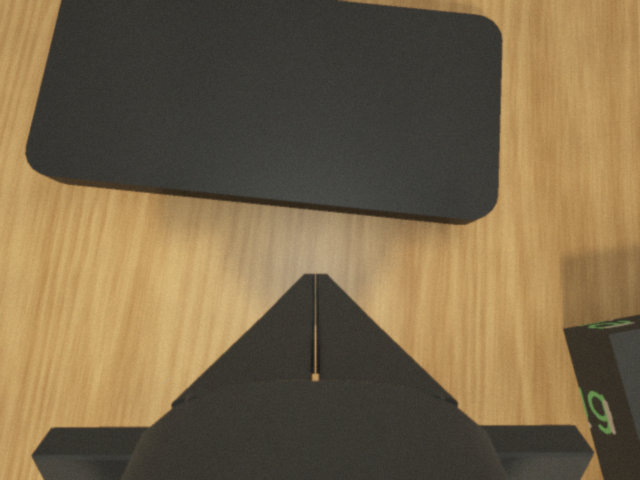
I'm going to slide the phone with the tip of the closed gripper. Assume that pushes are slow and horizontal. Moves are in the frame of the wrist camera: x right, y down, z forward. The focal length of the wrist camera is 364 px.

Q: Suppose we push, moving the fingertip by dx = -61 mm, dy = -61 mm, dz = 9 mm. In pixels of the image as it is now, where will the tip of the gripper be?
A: (141, 109)

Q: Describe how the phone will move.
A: It slides, and turns clockwise by about 20° (seen from above).
